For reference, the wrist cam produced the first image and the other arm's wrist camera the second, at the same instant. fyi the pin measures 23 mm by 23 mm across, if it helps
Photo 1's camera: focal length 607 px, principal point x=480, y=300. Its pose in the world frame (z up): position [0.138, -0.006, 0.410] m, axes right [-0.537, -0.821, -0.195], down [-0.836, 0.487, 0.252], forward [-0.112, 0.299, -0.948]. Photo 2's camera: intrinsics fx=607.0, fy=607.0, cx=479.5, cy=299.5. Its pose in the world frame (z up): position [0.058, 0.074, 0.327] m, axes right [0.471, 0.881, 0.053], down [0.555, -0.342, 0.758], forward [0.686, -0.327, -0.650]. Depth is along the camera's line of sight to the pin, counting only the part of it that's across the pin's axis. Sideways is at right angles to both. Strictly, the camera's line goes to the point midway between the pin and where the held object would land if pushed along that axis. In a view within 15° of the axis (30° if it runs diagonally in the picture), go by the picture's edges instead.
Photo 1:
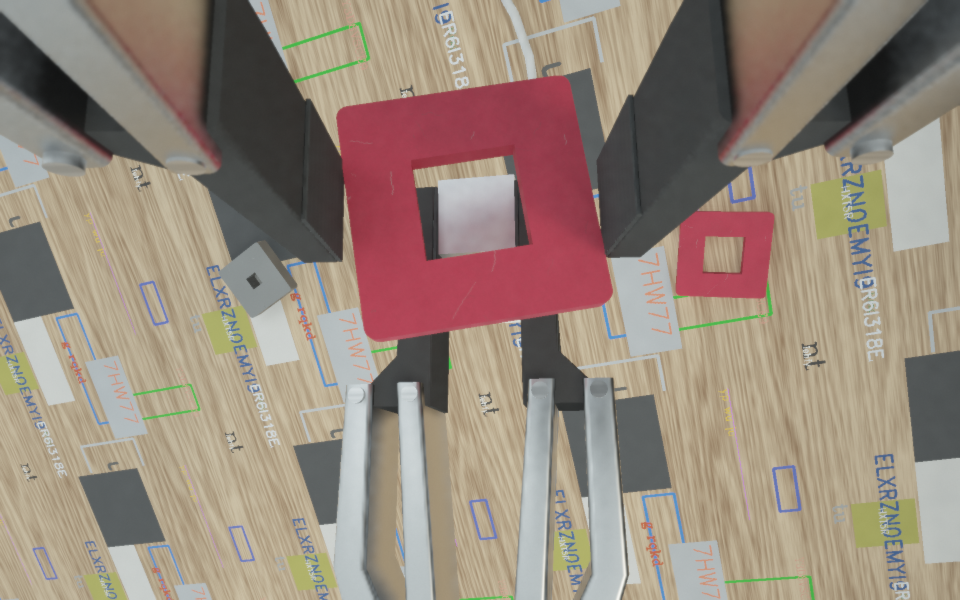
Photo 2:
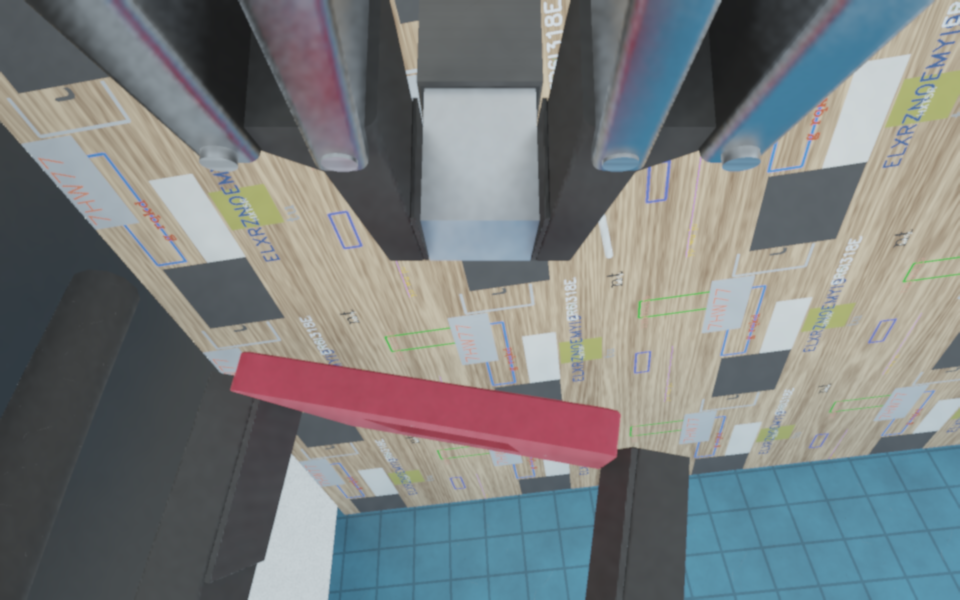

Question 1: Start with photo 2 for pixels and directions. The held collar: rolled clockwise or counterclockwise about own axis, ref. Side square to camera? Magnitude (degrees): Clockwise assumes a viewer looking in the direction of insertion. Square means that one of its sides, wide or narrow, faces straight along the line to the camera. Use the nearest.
counterclockwise, 12 deg
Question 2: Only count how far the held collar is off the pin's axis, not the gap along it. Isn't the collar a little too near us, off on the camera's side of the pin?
Yes
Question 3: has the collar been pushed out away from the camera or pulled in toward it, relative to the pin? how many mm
pulled in toward the camera, 11 mm
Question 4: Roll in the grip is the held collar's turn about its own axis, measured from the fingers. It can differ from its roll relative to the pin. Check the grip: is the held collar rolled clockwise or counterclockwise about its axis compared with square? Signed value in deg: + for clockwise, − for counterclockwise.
-8
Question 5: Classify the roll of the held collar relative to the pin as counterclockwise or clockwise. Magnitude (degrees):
counterclockwise, 8 deg
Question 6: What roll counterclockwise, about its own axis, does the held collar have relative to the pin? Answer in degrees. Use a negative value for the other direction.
+8
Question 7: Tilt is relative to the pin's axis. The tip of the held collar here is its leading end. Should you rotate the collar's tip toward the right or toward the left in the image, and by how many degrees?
Toward the left, 10°
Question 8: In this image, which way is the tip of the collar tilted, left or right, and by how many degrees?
Right, 10 degrees
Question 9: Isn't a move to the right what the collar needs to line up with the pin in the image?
Yes
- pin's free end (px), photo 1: x=476, y=214
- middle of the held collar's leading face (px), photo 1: x=471, y=210
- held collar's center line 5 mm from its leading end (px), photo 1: x=471, y=202
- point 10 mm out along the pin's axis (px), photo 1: x=470, y=202
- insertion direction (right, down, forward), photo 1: [0.17, 0.18, 0.97]
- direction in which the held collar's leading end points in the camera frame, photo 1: [-0.01, 0.18, 0.98]
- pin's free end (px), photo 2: x=479, y=242
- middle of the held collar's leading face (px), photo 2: x=453, y=404
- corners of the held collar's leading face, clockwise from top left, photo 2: x=234, y=348, x=623, y=409, x=602, y=441, x=359, y=401
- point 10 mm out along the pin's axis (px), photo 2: x=479, y=287
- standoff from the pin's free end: 0.035 m
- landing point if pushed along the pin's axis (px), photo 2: x=455, y=221
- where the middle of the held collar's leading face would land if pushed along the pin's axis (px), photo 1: x=492, y=249
